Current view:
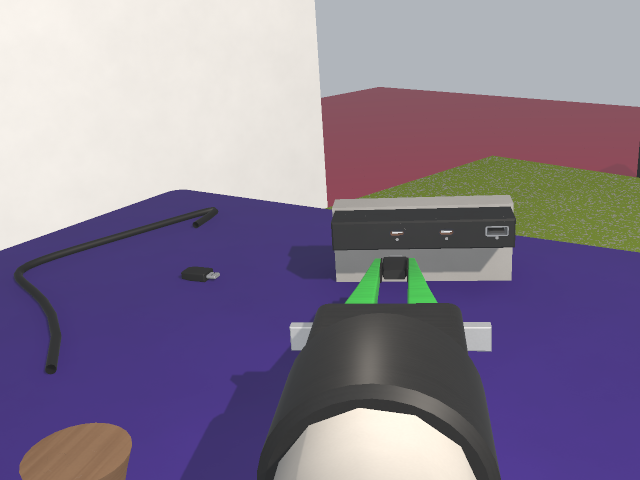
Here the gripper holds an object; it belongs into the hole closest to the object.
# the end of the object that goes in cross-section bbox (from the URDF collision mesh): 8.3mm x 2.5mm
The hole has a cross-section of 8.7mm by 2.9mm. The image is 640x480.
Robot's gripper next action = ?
It's lined up and straight, so push it straight in.

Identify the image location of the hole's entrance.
(397, 233)

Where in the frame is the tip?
(395, 257)

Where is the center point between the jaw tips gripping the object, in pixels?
(394, 264)

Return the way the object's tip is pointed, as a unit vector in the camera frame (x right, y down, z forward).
[0.13, -0.34, 0.93]

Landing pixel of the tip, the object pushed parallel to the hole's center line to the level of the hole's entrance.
(397, 233)

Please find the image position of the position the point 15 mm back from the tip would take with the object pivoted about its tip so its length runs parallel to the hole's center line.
(394, 266)
